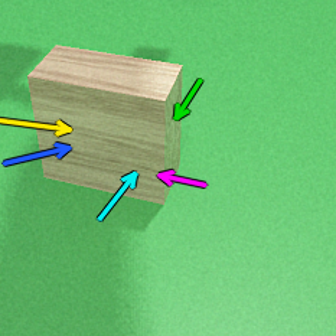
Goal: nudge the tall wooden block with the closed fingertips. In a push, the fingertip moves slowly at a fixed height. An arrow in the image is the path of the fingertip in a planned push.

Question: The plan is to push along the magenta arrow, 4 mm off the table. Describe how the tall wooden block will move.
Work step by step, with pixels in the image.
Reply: The push goes from (204, 185) to (160, 175).
In the image, it goes mostly left.
The center of mass is at (109, 124). Projected to the push's height, it's at (112, 165).
The push's line passes through the center of mass.
Pushing left, through the center of mass, slides it with almost no turn.
Answer: It slides along with almost no turn.
